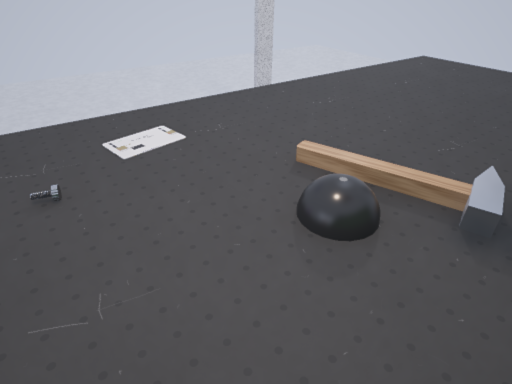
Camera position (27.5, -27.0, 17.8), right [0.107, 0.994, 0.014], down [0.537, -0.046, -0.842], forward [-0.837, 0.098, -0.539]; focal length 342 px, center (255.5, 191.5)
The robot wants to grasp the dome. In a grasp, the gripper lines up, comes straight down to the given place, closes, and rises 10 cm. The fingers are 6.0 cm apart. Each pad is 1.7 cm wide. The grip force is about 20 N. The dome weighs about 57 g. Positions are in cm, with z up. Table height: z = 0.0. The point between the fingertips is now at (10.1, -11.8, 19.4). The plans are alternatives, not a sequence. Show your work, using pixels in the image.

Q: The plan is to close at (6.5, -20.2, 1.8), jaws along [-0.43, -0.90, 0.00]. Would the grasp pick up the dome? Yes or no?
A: Open fingertips: (274, 207) and (350, 223)
Their height above the table: 1.8 cm
Way in: a finger hits the dome at (352, 214).
Answer: No

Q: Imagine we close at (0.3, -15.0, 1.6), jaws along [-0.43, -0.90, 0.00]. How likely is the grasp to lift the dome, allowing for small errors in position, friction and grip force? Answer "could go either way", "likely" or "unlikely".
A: Open fingertips: (316, 170) and (380, 181)
Their height above the table: 1.6 cm
Way in: clear.
Between the pads: nothing. They close 0.4 cm to the side of it.
Answer: unlikely
